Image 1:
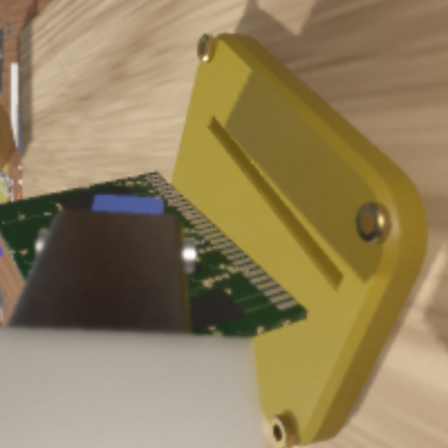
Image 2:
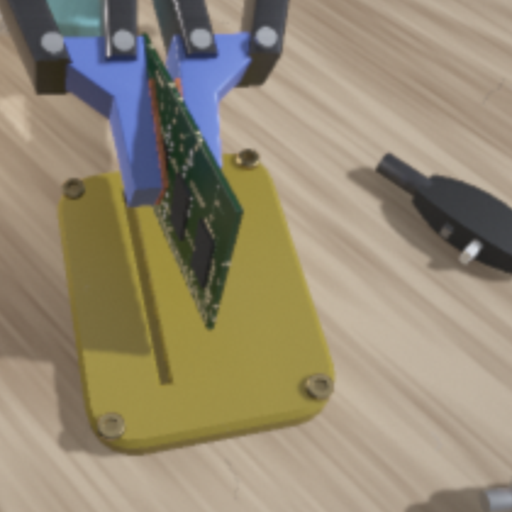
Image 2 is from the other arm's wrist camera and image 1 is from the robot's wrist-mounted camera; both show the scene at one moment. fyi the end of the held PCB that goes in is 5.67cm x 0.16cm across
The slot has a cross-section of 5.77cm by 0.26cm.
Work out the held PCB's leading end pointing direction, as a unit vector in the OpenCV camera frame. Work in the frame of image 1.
[0.88, -0.21, 0.43]

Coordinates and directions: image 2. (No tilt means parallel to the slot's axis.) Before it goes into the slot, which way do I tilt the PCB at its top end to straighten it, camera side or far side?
Camera side

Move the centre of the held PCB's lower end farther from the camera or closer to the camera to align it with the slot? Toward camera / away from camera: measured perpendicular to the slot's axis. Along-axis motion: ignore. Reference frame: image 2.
Closer

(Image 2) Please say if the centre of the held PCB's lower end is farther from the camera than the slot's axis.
Yes

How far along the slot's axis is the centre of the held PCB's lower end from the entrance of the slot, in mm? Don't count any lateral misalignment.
9.5 mm

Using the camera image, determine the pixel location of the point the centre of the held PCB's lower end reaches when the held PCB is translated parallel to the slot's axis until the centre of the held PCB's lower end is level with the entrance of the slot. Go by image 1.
(262, 230)

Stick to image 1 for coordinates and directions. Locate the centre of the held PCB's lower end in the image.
(220, 232)

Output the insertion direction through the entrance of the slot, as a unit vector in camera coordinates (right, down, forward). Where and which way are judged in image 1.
[0.91, -0.02, 0.42]

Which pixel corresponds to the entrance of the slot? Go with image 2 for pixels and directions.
(144, 279)

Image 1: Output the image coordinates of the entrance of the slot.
(263, 187)

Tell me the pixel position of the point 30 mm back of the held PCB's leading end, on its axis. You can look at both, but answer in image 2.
(182, 141)

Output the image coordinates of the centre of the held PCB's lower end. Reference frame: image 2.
(168, 238)

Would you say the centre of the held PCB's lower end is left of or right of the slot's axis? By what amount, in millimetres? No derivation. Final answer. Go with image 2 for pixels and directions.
Right, 6.7 mm

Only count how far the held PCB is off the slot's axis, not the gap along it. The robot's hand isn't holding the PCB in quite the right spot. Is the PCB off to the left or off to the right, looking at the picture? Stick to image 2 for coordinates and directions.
It's off to the right.

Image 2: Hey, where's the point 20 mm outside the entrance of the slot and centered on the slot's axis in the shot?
(139, 233)

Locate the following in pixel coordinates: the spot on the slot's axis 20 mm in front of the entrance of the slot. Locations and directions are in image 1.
(169, 188)

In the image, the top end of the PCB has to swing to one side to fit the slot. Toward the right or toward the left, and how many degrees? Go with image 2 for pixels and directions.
Toward the left, 7.5°

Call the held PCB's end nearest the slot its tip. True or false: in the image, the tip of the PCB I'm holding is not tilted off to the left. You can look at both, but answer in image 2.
False

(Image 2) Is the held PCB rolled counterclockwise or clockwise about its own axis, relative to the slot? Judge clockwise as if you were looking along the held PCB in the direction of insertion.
Counterclockwise

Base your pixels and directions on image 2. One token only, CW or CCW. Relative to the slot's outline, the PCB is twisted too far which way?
CCW

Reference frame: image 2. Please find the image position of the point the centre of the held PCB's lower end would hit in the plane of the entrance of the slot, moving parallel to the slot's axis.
(169, 259)

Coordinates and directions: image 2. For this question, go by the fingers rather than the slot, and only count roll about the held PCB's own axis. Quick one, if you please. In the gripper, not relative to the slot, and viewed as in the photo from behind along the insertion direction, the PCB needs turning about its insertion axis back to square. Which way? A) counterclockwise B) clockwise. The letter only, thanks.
B

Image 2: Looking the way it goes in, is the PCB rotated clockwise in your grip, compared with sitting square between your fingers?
No

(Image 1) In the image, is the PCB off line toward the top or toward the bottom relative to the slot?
Toward the bottom

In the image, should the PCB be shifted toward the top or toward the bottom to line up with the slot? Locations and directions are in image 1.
Toward the top
